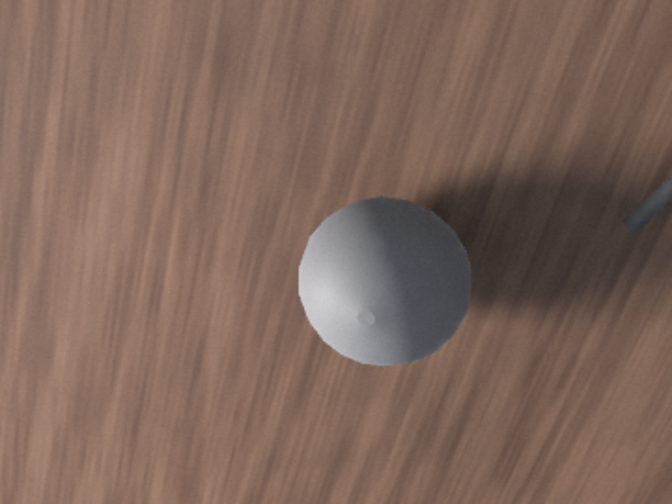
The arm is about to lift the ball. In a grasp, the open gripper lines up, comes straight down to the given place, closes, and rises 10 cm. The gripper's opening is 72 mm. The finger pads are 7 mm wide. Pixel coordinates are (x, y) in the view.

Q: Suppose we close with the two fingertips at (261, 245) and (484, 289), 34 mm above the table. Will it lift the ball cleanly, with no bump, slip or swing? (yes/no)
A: yes
